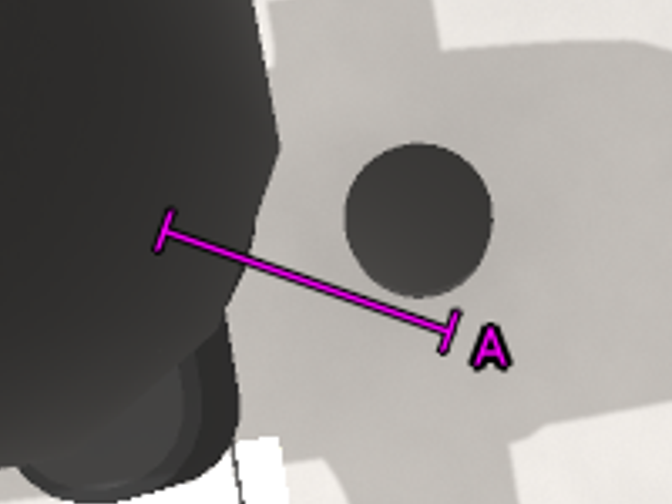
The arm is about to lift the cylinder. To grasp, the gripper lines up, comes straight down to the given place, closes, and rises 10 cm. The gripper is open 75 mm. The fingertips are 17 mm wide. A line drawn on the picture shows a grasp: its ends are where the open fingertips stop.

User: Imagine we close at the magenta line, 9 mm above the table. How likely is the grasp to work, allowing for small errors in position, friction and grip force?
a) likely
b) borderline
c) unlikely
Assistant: c
